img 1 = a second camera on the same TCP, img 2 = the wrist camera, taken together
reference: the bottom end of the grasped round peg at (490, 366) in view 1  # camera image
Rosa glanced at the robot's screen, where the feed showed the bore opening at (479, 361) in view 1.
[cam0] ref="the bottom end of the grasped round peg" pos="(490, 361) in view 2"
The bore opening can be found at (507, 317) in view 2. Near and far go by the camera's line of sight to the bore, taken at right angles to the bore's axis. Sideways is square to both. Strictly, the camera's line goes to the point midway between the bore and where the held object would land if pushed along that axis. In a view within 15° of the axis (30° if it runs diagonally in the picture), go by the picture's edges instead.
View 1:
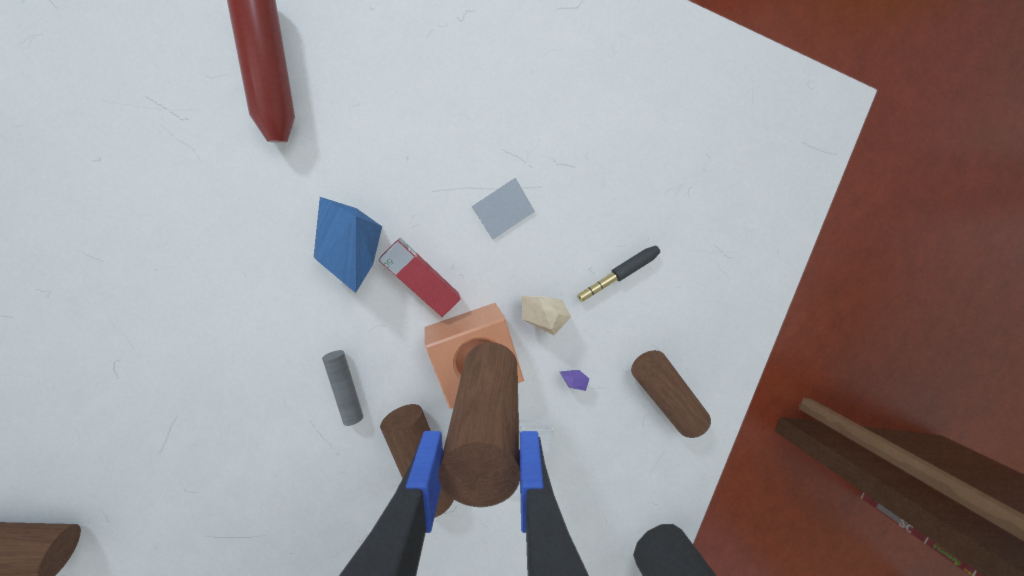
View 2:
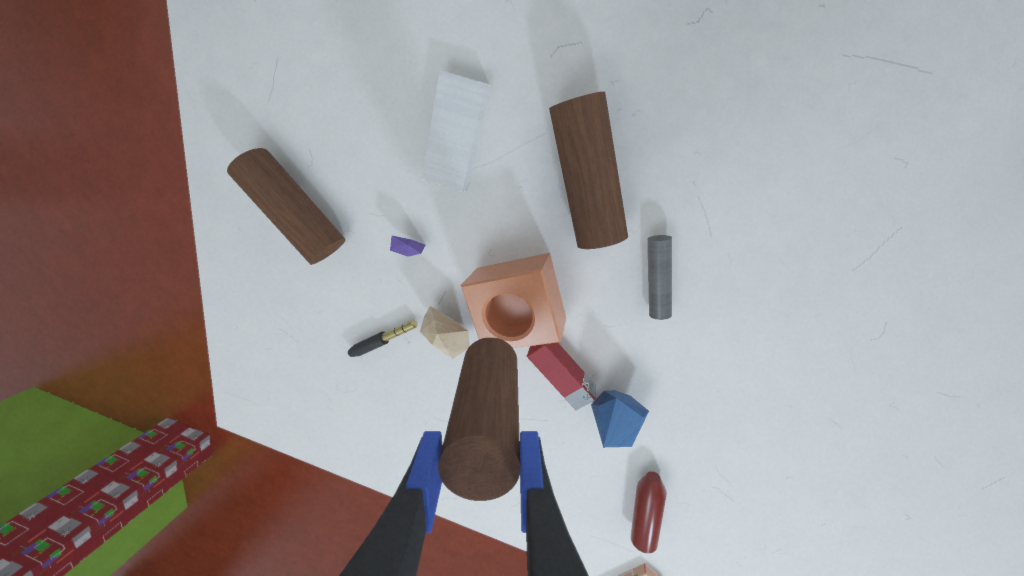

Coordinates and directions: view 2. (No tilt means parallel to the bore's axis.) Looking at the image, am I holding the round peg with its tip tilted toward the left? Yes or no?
Yes
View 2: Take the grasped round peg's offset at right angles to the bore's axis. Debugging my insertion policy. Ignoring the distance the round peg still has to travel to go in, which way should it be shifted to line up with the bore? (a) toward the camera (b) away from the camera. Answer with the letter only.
a
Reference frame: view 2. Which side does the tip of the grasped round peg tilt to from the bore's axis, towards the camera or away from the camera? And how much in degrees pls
Away, 9°
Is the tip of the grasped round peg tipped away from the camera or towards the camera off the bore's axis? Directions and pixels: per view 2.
Away
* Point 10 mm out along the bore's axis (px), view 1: (481, 369)
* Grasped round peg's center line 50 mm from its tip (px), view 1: (483, 433)
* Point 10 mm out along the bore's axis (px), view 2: (503, 325)
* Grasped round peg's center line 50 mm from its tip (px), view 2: (483, 427)
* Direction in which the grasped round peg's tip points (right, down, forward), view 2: [0.00, -0.32, 0.95]
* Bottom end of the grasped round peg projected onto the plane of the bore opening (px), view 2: (504, 334)
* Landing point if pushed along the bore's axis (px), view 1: (482, 343)
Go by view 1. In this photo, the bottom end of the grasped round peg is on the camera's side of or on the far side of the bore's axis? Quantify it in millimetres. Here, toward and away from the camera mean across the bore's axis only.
Camera's side, 10.1 mm
